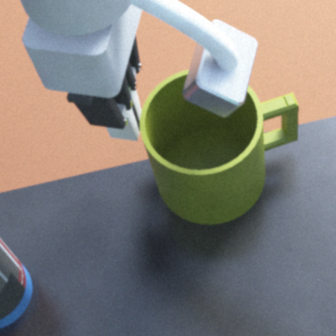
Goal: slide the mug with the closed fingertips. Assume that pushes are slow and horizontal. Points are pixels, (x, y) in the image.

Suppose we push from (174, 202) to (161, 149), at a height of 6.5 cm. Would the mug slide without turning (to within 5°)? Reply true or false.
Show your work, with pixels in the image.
In the image, it goes mostly up.
The center of mass is at (214, 151). Projected to the push's height, it's at (211, 130).
The push's line passes left of the center of mass.
Pushing up, left of the center of mass, turns it clockwise.
Answer: false
